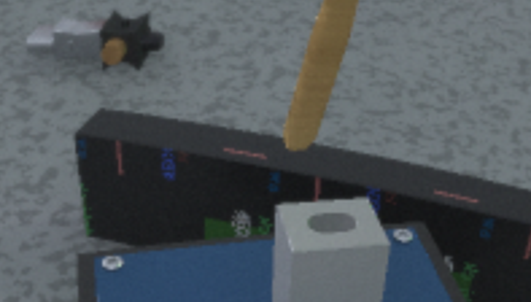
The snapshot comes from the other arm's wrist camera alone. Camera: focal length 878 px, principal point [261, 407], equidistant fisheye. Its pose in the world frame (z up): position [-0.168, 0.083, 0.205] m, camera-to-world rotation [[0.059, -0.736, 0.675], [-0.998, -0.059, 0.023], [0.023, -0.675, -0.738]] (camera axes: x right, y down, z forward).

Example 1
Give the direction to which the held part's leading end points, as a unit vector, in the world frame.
[0.28, 0.16, -0.94]
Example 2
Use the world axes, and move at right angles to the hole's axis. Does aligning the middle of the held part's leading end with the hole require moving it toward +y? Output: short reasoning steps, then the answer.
Move to the right ≈ 9.6 mm, along [-0.03, -1.00, 0.00]
Move away from the viewer ≈ -14.3 mm, along [1.00, -0.03, 0.00]
y: 9.6 × -1.0 + -14.3 × -0.03 = -9.2 mm
So: No
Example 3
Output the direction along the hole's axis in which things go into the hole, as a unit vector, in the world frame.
[0.00, 0.00, -1.00]
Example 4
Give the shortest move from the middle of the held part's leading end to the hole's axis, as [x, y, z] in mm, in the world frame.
[-14.5, -9.2, 0.0]
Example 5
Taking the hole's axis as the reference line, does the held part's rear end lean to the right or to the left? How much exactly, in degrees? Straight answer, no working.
10° right
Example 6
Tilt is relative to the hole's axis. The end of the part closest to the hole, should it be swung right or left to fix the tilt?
It should be swung right.
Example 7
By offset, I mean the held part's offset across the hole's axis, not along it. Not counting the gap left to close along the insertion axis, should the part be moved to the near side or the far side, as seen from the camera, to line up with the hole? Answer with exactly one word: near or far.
near
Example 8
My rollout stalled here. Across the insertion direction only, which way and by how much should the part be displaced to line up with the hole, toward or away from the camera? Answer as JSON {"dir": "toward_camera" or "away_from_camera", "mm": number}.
{"dir": "toward_camera", "mm": 14.3}
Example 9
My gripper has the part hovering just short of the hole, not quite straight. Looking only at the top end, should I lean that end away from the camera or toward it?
Away from the camera.
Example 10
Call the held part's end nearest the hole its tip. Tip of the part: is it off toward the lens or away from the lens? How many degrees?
Away from the lens, 16°
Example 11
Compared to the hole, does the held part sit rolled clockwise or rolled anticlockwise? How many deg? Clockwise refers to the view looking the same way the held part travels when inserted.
Hard to tell from this view: somewhere between 5° clockwise and 26° anticlockwise. I'd look again from closer, or from another side.
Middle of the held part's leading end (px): [296, 146]
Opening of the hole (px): [332, 222]
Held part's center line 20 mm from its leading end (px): [314, 87]
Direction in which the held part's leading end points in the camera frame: [-0.17, 0.42, 0.89]
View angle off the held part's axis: 44°
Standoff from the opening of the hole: 11.5 mm
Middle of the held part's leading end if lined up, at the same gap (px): [335, 181]
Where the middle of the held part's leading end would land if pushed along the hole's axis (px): [294, 186]
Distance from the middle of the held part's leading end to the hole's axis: 17.2 mm
